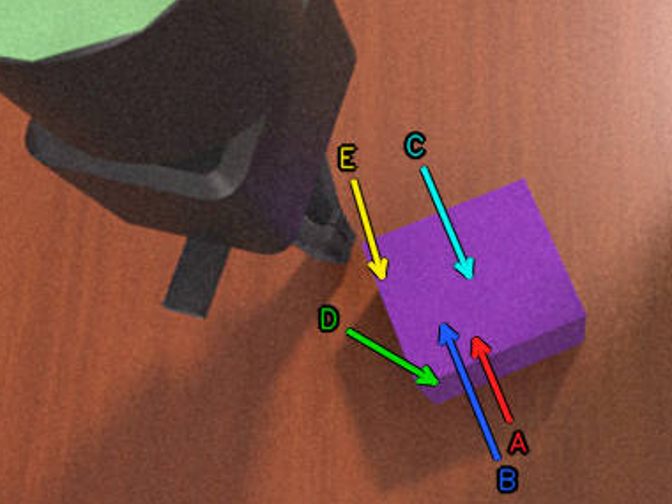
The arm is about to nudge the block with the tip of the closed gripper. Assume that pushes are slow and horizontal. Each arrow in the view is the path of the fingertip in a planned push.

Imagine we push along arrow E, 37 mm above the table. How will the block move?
It slides, and turns counterclockwise by about 25° (seen from above).

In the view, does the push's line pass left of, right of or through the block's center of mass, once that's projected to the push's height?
Left of it

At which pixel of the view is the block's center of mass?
(478, 295)

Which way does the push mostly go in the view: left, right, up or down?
down

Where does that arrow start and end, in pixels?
From (354, 181) to (381, 276)
